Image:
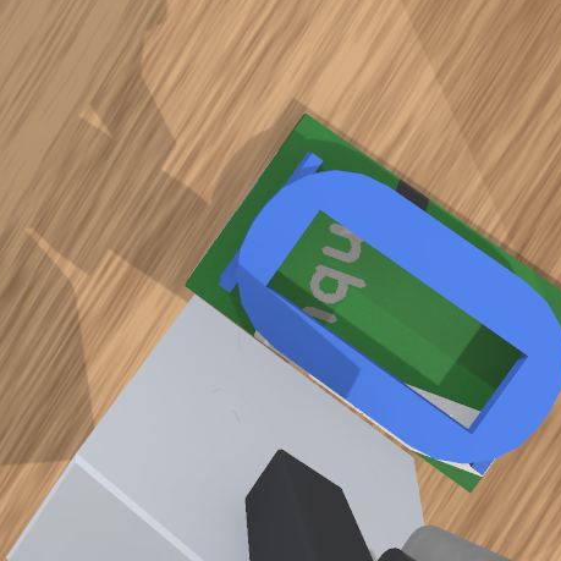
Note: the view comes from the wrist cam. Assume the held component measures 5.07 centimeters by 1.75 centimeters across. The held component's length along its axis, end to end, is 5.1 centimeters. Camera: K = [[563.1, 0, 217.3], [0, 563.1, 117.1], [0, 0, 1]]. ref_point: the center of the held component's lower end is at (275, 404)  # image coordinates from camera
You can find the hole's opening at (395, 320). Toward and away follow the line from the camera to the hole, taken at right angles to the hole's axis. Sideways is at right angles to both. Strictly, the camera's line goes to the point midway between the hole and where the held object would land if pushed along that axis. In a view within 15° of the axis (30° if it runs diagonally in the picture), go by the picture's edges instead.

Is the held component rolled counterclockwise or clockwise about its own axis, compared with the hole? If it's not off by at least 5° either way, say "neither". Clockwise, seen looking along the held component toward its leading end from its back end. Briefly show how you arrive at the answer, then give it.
Across its leading end, its midline runs from (175, 327) to (383, 487)
Matched to the hole, that would run from (176, 325) to (382, 489)
So it's rolled about 1° counterclockwise
=> neither
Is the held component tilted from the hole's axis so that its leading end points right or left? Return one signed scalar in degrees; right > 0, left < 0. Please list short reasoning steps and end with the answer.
Leading end at (275, 404)
30 mm back along its center line: (248, 518)
If it were straight, that would be at (285, 505)
The difference has a component of 39.5 px left
At about 6.8 px/mm, that's 39.5 / 6.8 = 5.8 mm
Its back end leans asin(5.8 / 30) = 11° that way, so its leading end points right
=> 11
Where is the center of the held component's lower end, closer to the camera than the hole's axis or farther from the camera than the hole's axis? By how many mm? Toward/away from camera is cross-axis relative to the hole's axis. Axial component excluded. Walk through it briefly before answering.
Leading end at (275, 404), hole at (395, 320)
Gap along the axis ≈ 11.9 mm
Pushed straight in, it lands at (273, 377)
Its miss has a component of 13.2 px farther from the camera
Scale that way ≈ 4.66 px/mm
Offset = 13.2 / 4.66 = 2.8 mm
=> Farther, 2.8 mm
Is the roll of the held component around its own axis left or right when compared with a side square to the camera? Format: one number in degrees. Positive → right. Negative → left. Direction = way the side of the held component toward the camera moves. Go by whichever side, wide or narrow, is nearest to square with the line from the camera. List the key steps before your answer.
Across its leading end, its midline runs from (175, 327) to (383, 487)
Square to the camera, that would run from (159, 364) to (403, 448)
So it's rolled about 21° right
=> 21
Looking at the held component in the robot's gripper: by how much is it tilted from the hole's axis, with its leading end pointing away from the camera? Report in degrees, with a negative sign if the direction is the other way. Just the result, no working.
-1
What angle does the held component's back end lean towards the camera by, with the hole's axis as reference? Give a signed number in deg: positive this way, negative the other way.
-1
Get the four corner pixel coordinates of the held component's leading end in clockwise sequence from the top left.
(196, 296), (409, 456), (359, 517), (154, 357)
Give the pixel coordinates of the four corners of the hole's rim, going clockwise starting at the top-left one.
(319, 209), (528, 356), (472, 434), (265, 286)
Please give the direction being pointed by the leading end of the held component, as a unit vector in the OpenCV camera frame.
[0.23, -0.06, 0.97]
